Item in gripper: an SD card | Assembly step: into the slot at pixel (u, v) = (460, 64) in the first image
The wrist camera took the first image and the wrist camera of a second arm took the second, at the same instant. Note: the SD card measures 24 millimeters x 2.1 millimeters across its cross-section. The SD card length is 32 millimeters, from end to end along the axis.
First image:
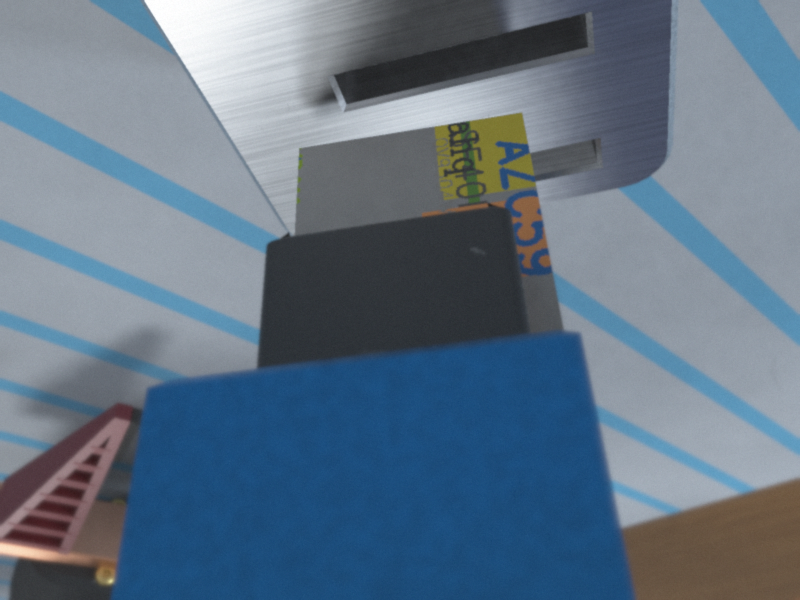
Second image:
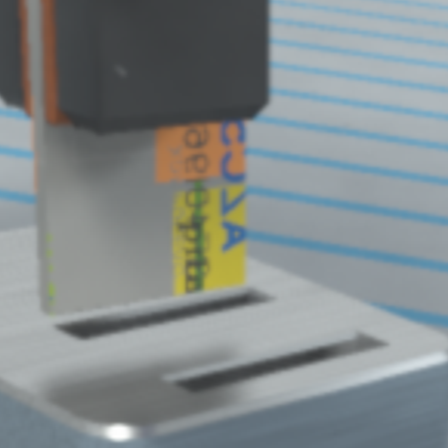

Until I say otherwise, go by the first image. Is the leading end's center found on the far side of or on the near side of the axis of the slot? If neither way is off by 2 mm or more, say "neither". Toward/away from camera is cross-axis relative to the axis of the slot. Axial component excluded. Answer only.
Far side
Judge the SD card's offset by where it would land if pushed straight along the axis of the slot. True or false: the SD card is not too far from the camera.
False
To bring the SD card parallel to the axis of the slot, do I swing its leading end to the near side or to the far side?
Near side
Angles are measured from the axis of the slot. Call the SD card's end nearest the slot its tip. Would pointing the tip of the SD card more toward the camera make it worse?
No
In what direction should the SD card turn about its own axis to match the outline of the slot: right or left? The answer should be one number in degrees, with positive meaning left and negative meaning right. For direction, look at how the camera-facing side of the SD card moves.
5
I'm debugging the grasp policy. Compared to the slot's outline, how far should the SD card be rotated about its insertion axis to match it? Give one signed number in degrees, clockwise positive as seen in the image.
-5°
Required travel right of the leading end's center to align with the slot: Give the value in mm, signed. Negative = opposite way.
6.1
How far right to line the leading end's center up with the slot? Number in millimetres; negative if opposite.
6.1
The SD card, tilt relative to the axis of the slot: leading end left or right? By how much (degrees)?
0°
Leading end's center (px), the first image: (410, 136)
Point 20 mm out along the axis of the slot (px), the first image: (481, 215)
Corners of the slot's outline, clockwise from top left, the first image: (333, 78), (586, 17), (589, 50), (346, 108)
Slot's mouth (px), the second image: (169, 312)
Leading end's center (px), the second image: (146, 298)
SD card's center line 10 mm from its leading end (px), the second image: (144, 202)
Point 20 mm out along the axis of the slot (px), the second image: (173, 128)
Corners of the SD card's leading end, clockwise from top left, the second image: (40, 312), (234, 280), (245, 285), (51, 317)
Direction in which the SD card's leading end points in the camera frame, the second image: [-0.05, 0.91, 0.41]
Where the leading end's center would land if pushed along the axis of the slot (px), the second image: (145, 334)
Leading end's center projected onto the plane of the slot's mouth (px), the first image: (408, 110)
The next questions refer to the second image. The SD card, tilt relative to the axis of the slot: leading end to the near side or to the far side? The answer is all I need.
Near side
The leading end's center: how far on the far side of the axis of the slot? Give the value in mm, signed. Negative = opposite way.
-7.7
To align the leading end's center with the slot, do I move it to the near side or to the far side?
Far side
